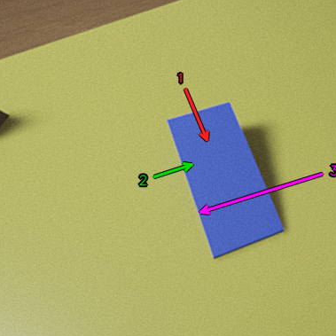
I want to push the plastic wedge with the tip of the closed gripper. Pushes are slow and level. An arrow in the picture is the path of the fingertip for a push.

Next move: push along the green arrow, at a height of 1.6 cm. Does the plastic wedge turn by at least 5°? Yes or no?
No
